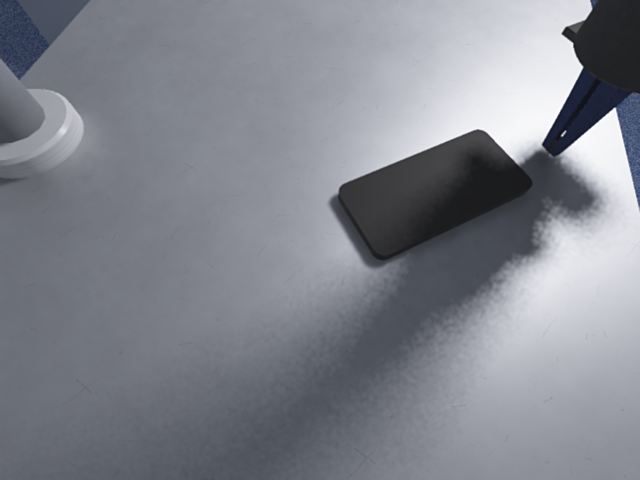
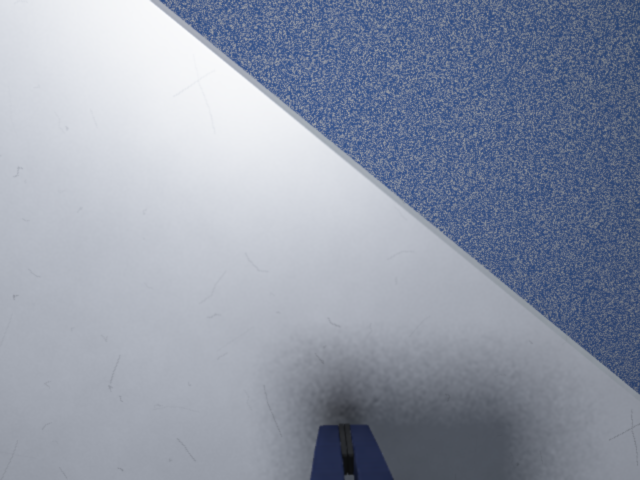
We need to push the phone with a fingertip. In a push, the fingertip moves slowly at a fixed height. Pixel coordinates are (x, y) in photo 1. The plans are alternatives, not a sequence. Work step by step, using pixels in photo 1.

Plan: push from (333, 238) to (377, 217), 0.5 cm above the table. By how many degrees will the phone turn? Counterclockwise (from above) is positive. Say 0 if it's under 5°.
Center of mass: (434, 189)
Looking along the push, its line passes 0.1 cm right of the center of mass.
That leaves almost no lever to turn it.
Answer: 0

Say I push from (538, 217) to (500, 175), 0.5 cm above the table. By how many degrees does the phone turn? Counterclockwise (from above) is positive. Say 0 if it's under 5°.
Center of mass: (434, 189)
Looking along the push, its line passes 5.7 cm right of the center of mass.
Pushing on the right turns it counterclockwise.
Answer: 16

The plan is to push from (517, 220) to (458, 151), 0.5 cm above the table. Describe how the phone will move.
Center of mass: (434, 189)
Looking along the push, its line passes 4.1 cm right of the center of mass.
Pushing on the right turns it counterclockwise.
Answer: It slides, and turns counterclockwise by about 40° (seen from above).
